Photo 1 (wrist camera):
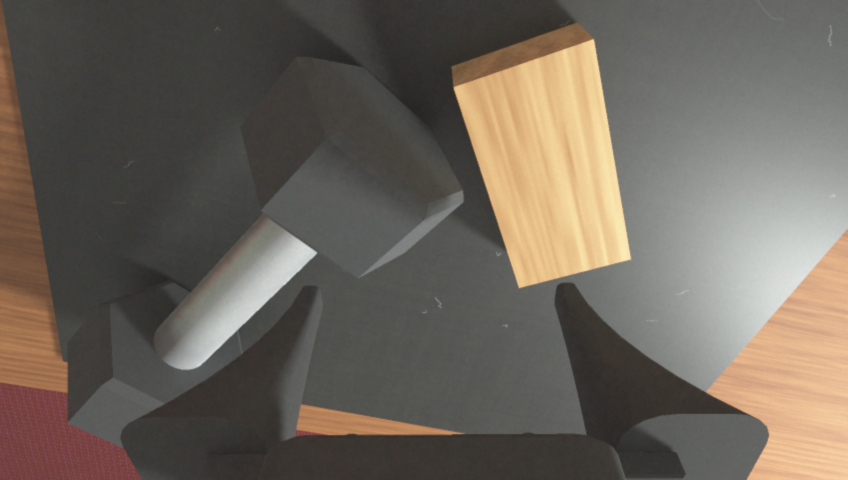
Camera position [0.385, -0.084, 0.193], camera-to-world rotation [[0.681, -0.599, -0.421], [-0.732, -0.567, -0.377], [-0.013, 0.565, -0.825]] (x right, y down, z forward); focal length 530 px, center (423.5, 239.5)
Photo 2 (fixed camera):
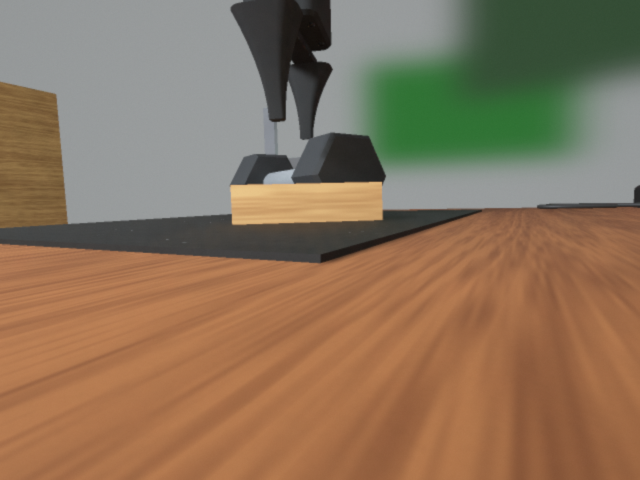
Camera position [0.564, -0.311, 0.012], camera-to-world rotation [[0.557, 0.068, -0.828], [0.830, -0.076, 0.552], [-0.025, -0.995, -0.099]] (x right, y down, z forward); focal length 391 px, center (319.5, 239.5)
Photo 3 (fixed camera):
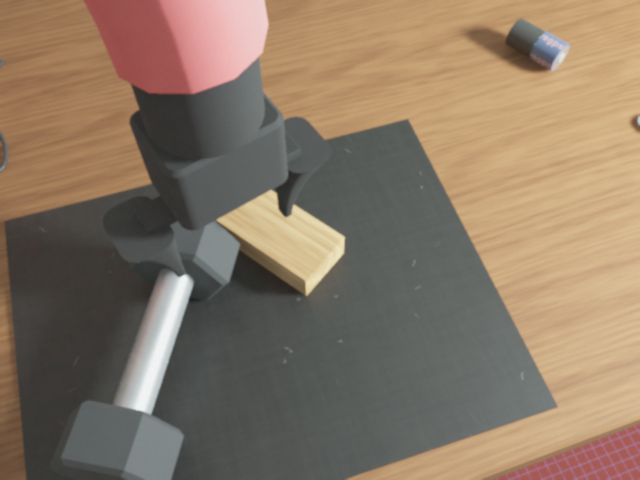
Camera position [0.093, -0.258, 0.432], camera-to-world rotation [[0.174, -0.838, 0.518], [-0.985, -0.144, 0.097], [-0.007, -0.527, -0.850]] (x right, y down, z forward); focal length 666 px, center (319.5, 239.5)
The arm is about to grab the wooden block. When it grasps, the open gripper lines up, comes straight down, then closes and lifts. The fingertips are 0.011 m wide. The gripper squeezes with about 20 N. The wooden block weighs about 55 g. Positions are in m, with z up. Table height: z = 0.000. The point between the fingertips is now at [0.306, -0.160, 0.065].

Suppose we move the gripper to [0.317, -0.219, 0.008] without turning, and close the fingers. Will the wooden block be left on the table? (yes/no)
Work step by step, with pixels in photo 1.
Open fingertips: [465, 268] and [635, 266]
Their height above the table: 0.008 m
Way in: clear.
The fingers overlap it by 0.015 m from their tips.
They meet a corner or a slope.
That's too steep for friction to hold.
Answer: yes
